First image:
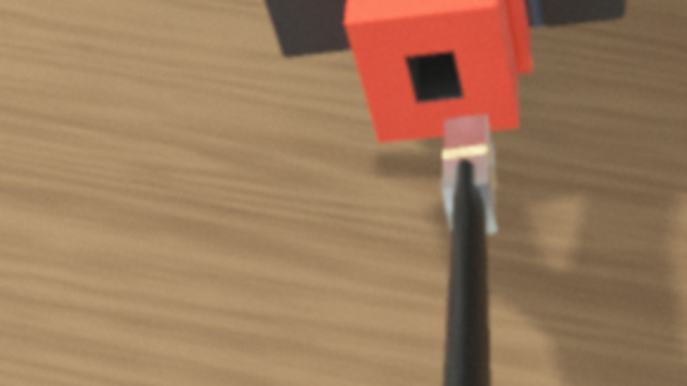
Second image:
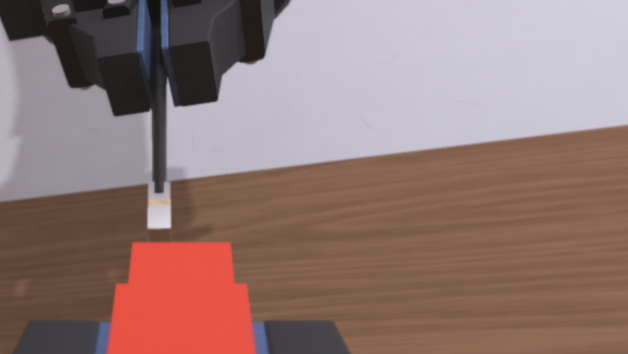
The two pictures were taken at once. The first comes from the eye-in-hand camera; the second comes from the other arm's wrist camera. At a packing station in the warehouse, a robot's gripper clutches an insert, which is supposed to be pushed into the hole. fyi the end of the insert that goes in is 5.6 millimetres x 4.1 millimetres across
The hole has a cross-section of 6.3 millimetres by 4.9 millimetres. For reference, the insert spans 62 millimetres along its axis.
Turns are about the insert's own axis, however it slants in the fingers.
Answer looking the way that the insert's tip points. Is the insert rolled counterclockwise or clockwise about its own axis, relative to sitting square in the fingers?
Counterclockwise
